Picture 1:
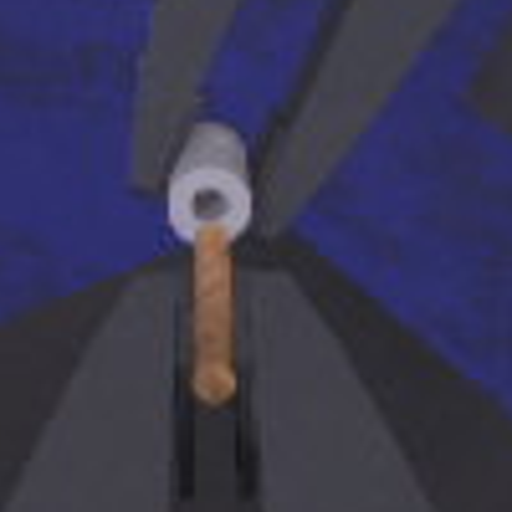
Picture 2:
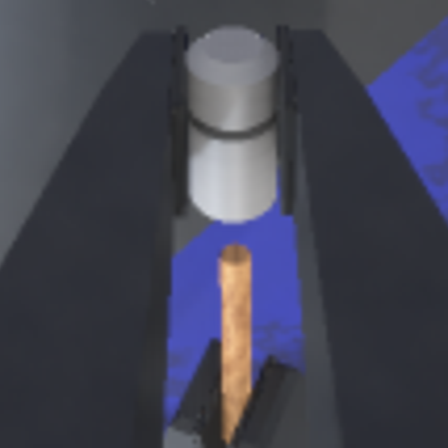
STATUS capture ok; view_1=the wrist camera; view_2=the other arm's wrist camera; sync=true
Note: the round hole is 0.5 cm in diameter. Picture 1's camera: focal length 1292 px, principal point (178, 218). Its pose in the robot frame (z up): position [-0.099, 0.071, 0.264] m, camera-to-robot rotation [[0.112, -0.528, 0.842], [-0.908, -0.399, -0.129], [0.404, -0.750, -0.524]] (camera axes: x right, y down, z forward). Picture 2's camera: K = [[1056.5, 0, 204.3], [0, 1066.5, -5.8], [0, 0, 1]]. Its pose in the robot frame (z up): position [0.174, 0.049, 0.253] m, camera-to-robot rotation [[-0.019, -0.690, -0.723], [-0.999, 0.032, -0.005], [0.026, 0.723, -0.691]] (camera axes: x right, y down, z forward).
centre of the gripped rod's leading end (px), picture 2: (235, 253)
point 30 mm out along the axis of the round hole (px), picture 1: (211, 292)
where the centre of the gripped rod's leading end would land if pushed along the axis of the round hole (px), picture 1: (210, 207)
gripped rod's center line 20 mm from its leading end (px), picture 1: (212, 299)
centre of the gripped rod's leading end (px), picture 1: (211, 237)
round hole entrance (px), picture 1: (209, 207)
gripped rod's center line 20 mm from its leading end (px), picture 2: (236, 347)
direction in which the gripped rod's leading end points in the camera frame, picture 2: [-0.02, -0.84, -0.54]
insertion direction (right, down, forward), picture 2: [-0.02, -0.84, -0.54]
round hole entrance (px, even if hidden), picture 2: (233, 190)
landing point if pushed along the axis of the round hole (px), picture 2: (234, 190)
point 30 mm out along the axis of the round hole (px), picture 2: (235, 339)
